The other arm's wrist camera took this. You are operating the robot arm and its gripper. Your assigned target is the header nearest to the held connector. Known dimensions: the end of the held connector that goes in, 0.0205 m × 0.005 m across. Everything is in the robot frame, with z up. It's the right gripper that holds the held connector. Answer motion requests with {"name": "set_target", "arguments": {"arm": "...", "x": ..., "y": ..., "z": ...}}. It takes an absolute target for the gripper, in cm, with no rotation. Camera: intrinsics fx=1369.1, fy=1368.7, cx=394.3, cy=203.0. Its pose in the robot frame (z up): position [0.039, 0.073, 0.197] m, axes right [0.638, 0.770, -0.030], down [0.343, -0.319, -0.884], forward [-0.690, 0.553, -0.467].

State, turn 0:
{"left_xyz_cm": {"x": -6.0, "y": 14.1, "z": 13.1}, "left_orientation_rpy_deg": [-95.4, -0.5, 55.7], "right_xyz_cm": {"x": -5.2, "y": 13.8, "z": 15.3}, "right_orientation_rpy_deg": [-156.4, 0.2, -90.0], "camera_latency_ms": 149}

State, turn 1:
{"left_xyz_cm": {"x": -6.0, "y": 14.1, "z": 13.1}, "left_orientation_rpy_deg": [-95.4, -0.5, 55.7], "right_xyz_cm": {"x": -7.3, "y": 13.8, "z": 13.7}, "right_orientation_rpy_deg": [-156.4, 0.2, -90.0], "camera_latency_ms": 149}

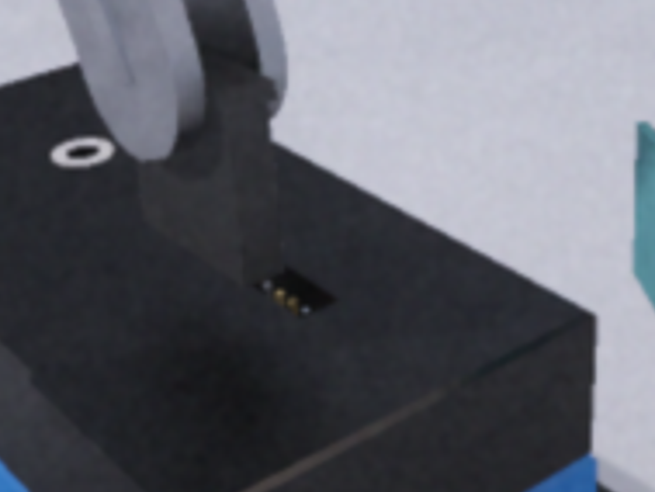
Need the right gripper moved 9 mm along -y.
{"name": "set_target", "arguments": {"arm": "right", "x": -7.3, "y": 12.9, "z": 13.7}}

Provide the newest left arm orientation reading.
[-95.4, -0.5, 55.7]

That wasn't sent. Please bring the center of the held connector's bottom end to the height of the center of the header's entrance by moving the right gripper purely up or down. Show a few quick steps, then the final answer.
Now at {"x": -7.3, "y": 13.8, "z": 13.7}
Move by {"x": 0.0, "y": 0.0, "z": -0.7}
x: -7.3 + 0.0 = -7.3
y: 13.8 + 0.0 = 13.8
z: 13.7 - 0.7 = 13.0
Final answer: {"name": "set_target", "arguments": {"arm": "right", "x": -7.3, "y": 13.8, "z": 13.0}}
